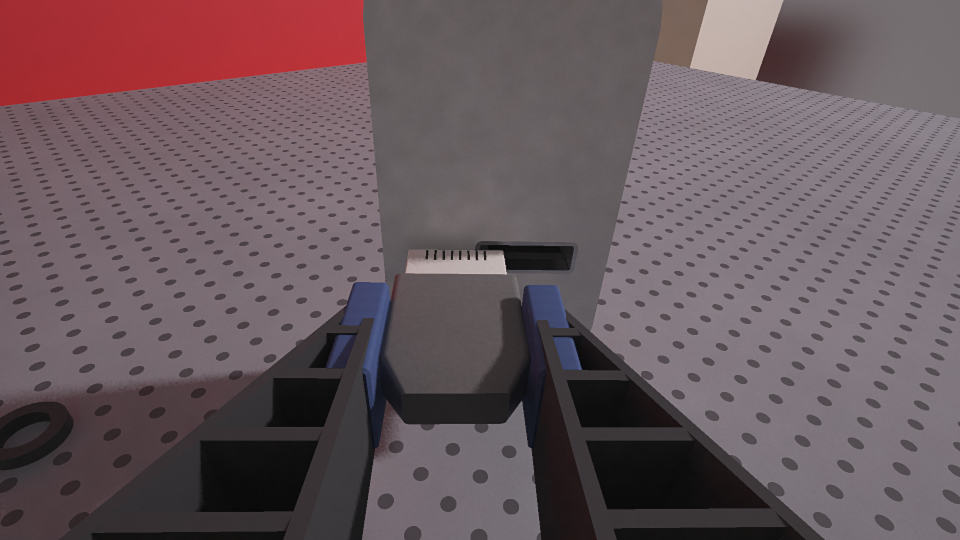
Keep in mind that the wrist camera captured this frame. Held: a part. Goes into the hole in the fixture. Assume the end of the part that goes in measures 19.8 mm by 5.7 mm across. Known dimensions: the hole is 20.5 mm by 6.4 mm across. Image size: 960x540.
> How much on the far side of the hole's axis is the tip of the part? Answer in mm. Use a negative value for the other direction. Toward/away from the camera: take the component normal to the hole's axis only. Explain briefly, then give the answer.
Tip at (455, 260), hole at (525, 257)
Gap along the axis ≈ 2.0 mm
Pushed straight in, it lands at (455, 255)
Its miss has a component of 10.1 px toward the camera
Scale that way ≈ 3.87 px/mm
Offset = 10.1 / 3.87 = 2.6 mm
Final answer: -2.6
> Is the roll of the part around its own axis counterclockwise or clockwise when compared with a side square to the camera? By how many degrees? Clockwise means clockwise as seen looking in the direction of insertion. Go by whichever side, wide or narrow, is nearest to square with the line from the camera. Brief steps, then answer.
Across its tip, its midline runs from (409, 260) to (502, 261)
Square to the camera, that would run from (409, 260) to (502, 260)
So it's rolled about 1° clockwise
Final answer: clockwise, 1°
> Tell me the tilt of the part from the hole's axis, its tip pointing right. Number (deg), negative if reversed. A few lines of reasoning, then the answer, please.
Tip at (455, 260)
30 mm back along its center line: (455, 364)
If it were straight, that would be at (455, 362)
The difference has a component of 0.6 px left
At about 6.2 px/mm, that's 0.6 / 6.2 = 0.1 mm
Its back end leans asin(0.1 / 30) = 0° that way
Final answer: 0
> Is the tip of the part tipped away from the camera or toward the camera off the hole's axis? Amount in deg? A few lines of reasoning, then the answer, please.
Tip at (455, 260)
30 mm back along its center line: (455, 364)
If it were straight, that would be at (455, 362)
The difference has a component of 2.7 px away from the camera
At about 4.49 px/mm, that's 2.7 / 4.49 = 0.6 mm
Its back end leans asin(0.6 / 30) = 1° that way, so its tip points toward the camera
Final answer: toward, 1°
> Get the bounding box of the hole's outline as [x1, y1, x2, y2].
[478, 244, 574, 270]
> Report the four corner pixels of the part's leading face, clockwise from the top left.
(408, 248), (503, 250), (501, 272), (409, 270)
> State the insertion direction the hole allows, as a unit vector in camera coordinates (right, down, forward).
[-0.04, -0.56, 0.83]
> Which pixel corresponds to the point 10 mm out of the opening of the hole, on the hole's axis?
(531, 284)
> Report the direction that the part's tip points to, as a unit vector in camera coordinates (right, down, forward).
[-0.04, -0.58, 0.82]
